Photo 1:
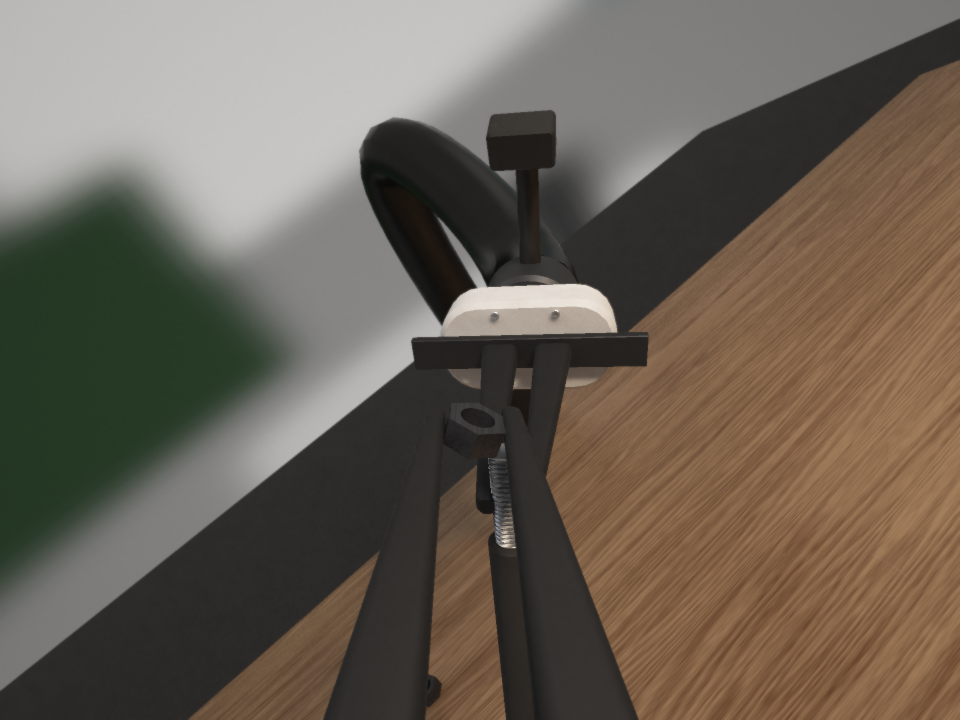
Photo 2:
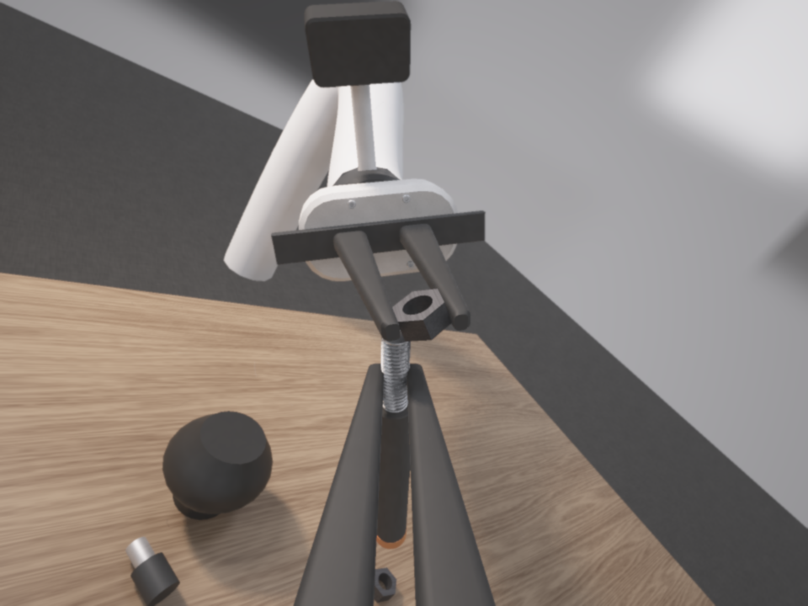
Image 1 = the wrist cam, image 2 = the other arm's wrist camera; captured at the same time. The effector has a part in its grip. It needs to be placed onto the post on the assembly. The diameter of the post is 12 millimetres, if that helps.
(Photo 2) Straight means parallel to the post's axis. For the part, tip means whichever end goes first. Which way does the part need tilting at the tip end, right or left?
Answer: Left
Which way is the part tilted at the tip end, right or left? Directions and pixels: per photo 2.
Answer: Right
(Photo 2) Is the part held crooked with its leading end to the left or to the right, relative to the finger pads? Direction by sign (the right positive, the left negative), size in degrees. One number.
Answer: 18
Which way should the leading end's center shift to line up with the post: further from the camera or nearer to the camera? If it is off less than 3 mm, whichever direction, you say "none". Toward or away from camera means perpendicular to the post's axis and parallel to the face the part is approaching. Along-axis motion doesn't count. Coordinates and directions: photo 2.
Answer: none
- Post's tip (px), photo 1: [503, 451]
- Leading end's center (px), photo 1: [469, 442]
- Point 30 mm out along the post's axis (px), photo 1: [497, 371]
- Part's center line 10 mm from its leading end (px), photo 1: [477, 418]
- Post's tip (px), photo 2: [396, 335]
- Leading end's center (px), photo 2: [426, 325]
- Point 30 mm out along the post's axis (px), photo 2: [398, 268]
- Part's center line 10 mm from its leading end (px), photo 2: [417, 305]
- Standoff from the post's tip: 4 mm
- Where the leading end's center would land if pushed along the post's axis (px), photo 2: [425, 333]
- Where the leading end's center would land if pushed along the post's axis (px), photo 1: [470, 453]
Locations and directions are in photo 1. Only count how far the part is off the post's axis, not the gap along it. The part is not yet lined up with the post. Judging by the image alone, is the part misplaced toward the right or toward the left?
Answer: Toward the left
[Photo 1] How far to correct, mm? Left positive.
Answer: -12 mm
